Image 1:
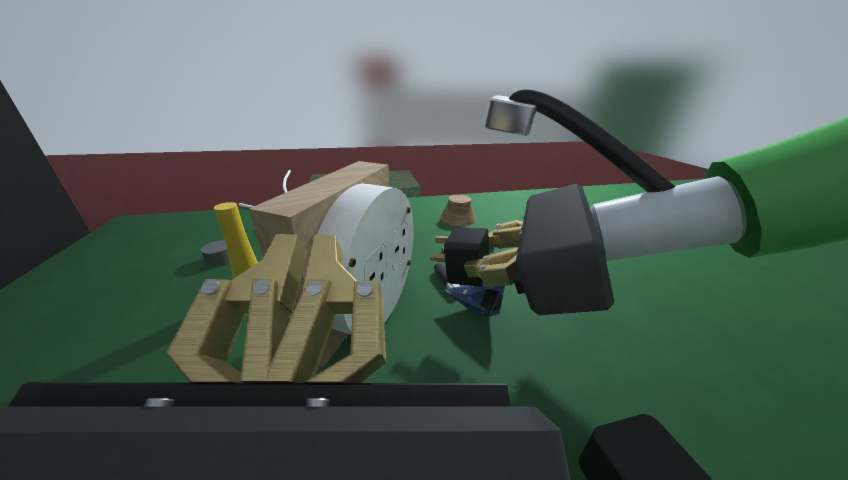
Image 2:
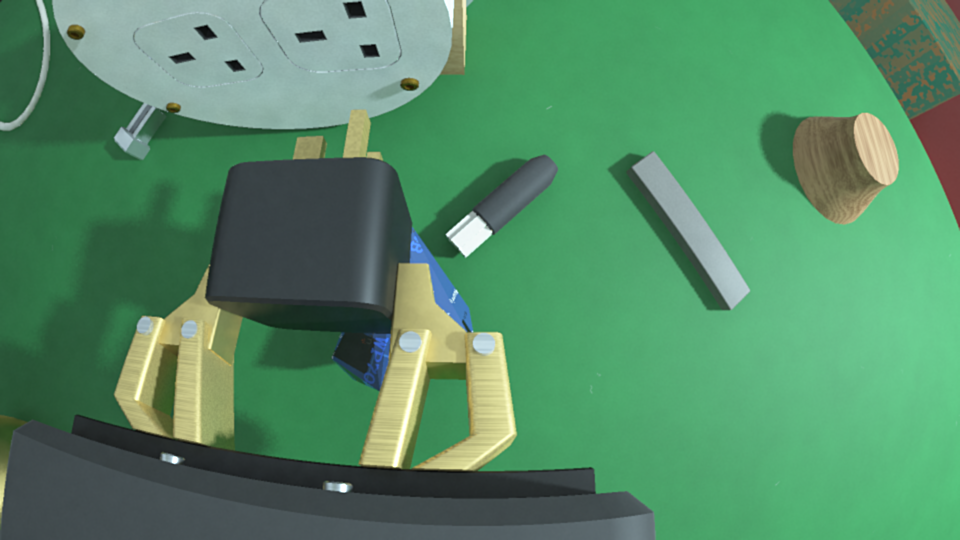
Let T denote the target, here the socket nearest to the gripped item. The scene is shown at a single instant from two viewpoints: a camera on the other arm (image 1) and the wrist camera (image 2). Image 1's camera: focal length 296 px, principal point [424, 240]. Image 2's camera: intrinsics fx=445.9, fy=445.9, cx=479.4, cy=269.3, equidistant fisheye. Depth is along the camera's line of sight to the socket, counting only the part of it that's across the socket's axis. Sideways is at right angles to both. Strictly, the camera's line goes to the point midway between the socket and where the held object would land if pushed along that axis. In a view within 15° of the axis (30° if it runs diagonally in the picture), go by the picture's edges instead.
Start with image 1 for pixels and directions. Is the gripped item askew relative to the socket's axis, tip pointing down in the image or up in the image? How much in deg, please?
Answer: 7 degrees down
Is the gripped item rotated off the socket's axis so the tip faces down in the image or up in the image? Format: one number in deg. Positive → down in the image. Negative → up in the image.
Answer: 7
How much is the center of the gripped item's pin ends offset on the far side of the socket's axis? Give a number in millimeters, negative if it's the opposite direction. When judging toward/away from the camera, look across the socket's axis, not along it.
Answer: 6
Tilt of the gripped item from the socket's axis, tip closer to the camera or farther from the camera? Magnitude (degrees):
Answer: 5 degrees farther
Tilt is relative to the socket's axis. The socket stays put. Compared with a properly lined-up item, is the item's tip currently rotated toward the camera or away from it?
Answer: The tip is rotated 5° away from the camera.
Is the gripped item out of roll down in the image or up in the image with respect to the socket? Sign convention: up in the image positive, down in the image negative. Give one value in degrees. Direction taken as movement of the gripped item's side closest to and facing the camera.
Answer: 1
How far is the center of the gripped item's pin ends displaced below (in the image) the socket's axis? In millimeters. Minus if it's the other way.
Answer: 0
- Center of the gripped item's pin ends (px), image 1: [433, 253]
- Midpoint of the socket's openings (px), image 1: [400, 245]
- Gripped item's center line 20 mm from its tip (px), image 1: [452, 254]
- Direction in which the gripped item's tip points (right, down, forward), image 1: [-0.93, -0.05, 0.37]
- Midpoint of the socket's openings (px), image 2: [333, 34]
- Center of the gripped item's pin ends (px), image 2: [336, 138]
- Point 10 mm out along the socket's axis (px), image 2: [328, 60]
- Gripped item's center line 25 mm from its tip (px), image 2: [324, 219]
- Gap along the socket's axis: 35 mm
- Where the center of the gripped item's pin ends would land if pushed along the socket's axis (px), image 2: [350, 39]
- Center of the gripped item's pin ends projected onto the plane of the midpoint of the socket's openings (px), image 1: [402, 246]
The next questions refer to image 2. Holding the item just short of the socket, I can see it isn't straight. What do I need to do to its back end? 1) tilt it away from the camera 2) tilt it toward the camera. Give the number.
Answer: 1
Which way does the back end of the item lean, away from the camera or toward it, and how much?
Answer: Toward the camera, 8 degrees.
